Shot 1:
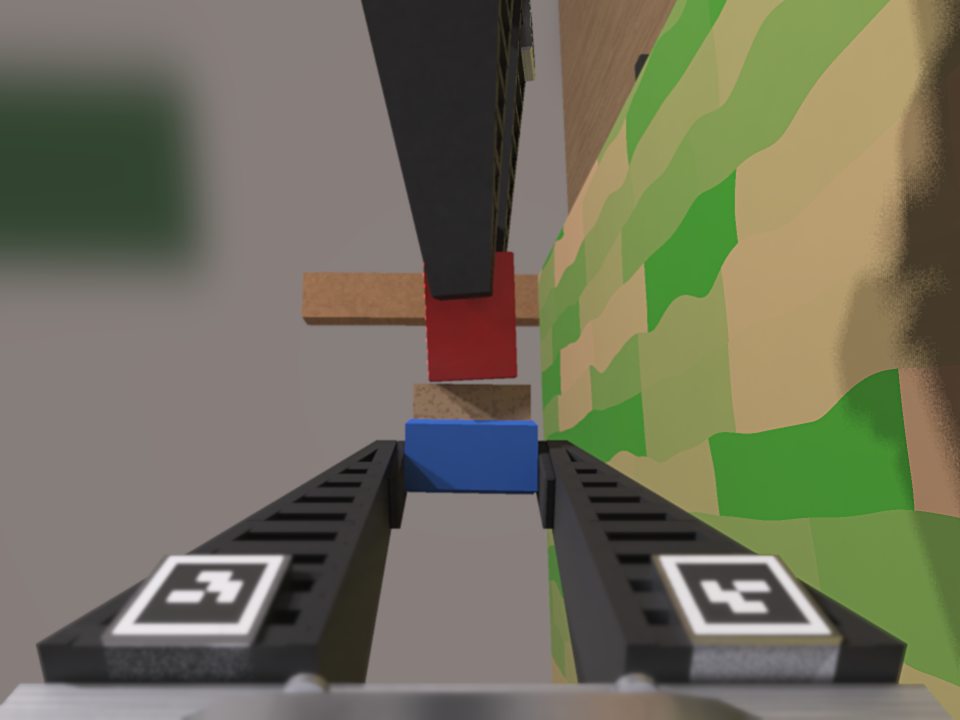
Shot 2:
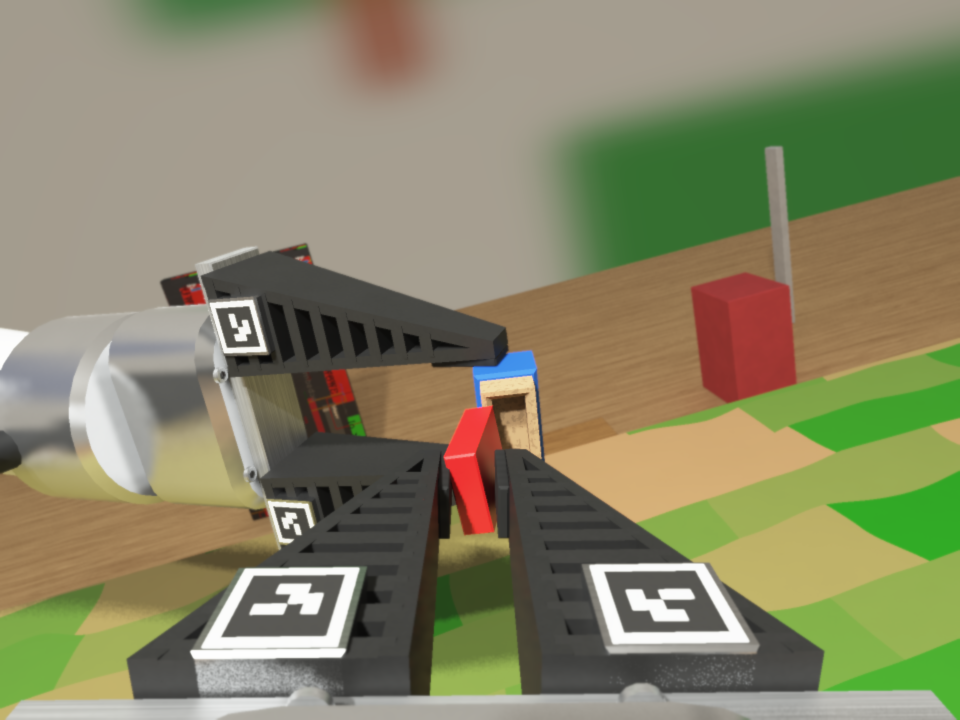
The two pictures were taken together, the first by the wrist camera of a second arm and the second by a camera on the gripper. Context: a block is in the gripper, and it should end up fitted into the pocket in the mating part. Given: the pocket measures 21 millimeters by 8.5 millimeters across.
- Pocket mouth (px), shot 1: (473, 384)
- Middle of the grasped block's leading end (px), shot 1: (472, 378)
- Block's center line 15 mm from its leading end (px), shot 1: (469, 310)
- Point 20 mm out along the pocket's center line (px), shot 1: (474, 299)
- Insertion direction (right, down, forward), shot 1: [-0.01, 1.00, -0.06]
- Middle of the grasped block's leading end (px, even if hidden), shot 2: (487, 442)
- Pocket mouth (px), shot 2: (512, 437)
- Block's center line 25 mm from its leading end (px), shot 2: (470, 490)
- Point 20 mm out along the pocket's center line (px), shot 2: (518, 476)
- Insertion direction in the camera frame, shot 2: [-0.01, -0.35, 0.94]
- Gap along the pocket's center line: 1 mm
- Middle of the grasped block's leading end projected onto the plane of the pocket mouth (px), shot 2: (487, 439)
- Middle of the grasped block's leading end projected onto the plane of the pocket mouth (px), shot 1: (472, 384)
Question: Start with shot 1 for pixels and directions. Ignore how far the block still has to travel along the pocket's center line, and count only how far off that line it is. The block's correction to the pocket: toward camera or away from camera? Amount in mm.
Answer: Away from camera, 7 mm.
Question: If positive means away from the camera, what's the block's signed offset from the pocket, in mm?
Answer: -7 mm
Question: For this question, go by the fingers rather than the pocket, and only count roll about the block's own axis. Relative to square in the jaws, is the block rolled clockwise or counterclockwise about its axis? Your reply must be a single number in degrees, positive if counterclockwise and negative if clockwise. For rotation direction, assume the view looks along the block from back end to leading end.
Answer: +12.2
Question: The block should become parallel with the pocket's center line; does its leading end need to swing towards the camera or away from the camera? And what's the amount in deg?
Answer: Towards, 9.9°
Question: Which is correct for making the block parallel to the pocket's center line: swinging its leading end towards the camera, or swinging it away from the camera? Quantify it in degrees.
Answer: Towards, 9.9°
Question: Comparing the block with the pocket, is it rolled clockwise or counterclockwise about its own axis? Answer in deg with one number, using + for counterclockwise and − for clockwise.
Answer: +6.3
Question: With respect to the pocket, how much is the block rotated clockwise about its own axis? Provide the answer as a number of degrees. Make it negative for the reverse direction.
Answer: -6.3
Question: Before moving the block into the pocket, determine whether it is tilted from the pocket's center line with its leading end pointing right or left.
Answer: Right
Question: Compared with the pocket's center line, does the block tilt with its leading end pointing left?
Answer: No
